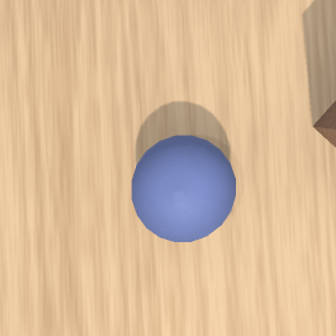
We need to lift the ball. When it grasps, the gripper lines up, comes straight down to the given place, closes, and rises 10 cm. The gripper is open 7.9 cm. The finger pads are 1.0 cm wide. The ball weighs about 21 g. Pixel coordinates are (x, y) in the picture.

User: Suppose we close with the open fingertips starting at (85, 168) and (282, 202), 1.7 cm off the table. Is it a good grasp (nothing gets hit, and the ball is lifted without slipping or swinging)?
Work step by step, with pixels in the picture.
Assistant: Way in: clear.
The fingers overlap it by 2.3 cm from their tips.
Width at the pads: 4.0 cm
Once gripped, the pads press on it head-on.
Weight: about 21 g
Center of mass: (184, 187), 0.0 cm horizontally from the middle of where it's gripped
The pads can hold that.
Answer: Yes.
